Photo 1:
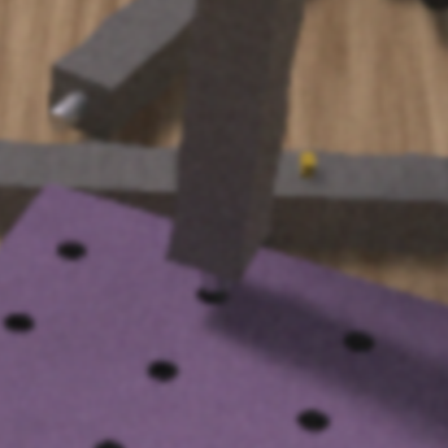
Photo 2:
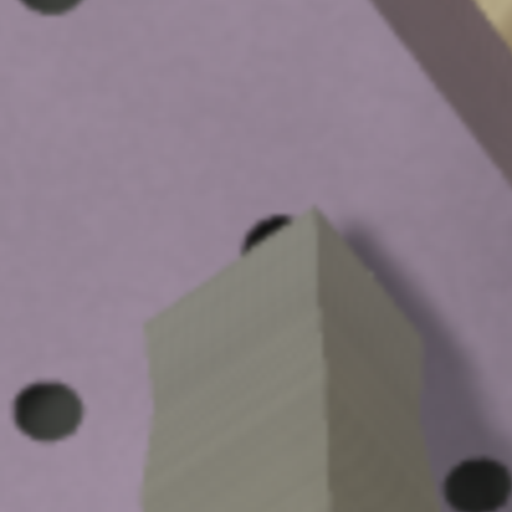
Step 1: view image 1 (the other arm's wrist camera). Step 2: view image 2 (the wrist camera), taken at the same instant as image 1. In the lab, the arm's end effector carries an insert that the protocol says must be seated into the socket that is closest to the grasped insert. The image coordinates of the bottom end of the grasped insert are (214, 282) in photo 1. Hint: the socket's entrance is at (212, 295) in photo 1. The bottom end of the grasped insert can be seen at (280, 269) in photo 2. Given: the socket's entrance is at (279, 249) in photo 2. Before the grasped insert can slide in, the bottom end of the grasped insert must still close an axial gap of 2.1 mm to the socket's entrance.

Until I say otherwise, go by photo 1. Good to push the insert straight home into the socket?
Yes. It's lined up and straight, so slide it straight in.
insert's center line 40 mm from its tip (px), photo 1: (248, 19)
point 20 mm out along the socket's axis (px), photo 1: (231, 171)
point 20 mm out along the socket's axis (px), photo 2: (297, 452)
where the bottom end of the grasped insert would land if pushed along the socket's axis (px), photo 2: (279, 249)
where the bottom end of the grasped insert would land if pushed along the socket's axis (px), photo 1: (212, 295)

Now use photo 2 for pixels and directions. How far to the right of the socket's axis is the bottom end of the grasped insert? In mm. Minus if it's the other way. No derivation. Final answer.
0
